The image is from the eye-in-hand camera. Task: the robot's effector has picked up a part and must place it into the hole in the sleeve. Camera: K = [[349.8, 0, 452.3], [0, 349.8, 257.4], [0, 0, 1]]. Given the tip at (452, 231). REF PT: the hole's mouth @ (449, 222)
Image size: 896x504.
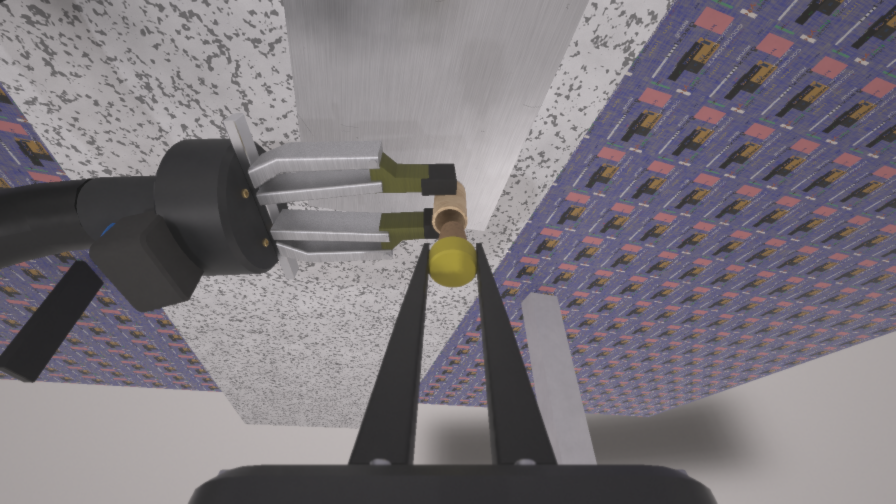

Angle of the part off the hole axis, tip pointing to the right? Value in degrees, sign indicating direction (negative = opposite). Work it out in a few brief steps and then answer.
Tip at (452, 231)
30 mm back along its center line: (452, 265)
If it were straight, that would be at (452, 265)
The difference has a component of 0.0 px to the right
At about 2.04 px/mm, that's 0.0 / 2.04 = 0.0 mm
Its tail end leans asin(0.0 / 30) = 0° that way
Final answer: 0
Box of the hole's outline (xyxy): [434, 209, 465, 234]
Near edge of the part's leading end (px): (452, 221)
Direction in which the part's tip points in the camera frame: [0.00, -0.62, 0.79]
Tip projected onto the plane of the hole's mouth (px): (452, 222)
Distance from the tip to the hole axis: 1.7 mm
